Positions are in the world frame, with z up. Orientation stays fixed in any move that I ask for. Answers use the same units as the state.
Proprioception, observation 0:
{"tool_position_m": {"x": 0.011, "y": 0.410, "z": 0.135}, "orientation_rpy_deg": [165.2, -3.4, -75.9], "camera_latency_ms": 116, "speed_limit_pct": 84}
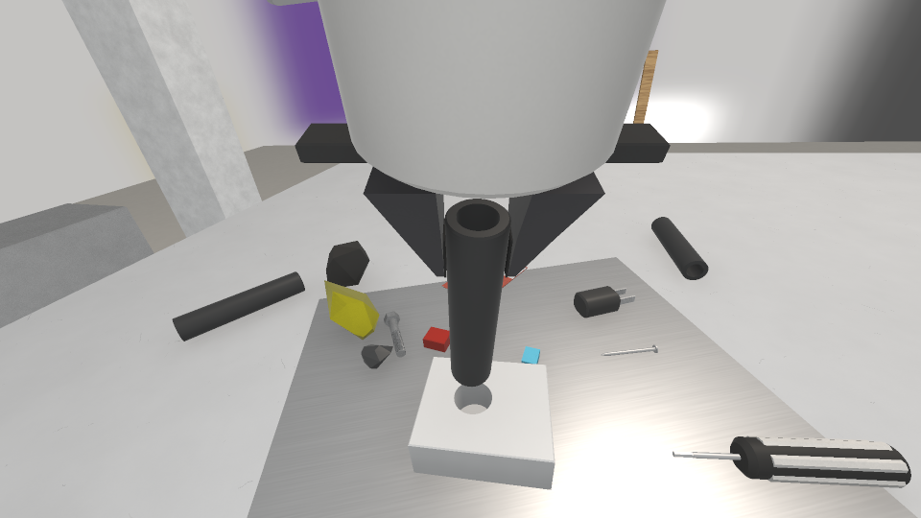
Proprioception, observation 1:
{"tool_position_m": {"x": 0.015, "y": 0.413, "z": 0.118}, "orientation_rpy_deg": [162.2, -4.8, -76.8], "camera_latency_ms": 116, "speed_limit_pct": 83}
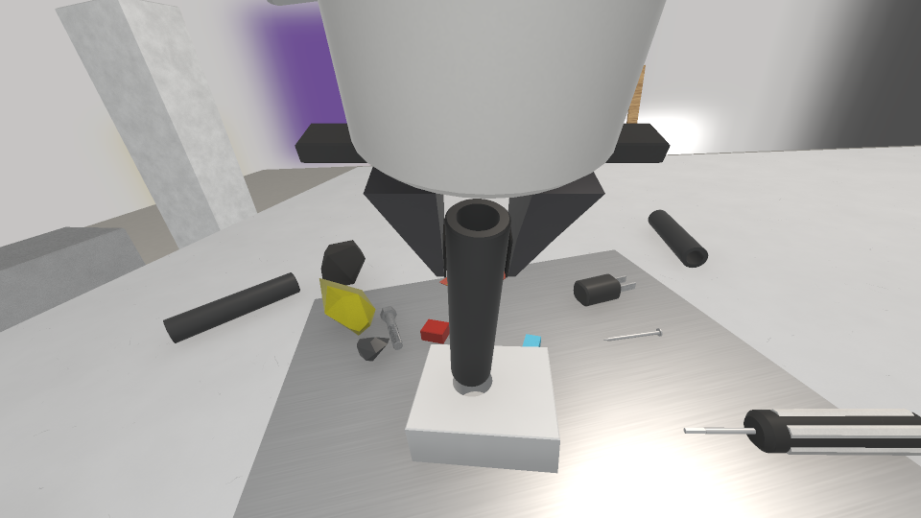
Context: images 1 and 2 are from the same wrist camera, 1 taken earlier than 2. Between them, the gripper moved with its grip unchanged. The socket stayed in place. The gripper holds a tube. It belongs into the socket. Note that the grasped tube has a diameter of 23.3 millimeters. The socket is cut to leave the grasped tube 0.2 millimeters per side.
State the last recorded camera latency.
116 ms
